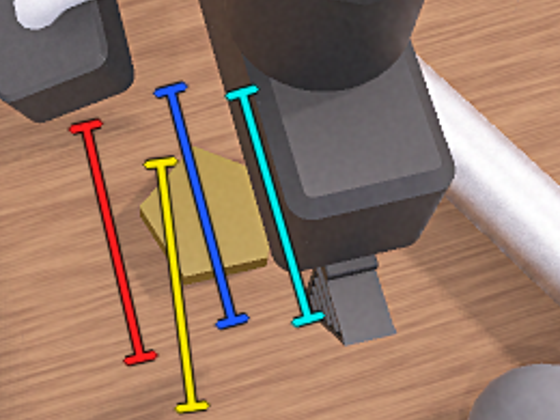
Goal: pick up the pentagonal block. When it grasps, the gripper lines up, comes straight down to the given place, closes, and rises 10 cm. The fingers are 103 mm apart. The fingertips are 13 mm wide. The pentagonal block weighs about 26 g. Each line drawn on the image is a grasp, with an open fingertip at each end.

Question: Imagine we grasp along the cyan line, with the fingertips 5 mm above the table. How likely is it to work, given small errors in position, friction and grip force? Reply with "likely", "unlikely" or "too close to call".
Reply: unlikely
